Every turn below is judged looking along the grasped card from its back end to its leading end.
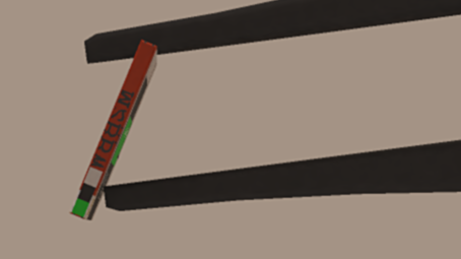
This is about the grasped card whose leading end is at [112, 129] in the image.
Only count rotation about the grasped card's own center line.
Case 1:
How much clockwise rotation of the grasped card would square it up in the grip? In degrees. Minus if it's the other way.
30
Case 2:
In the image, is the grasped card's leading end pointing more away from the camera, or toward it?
Toward
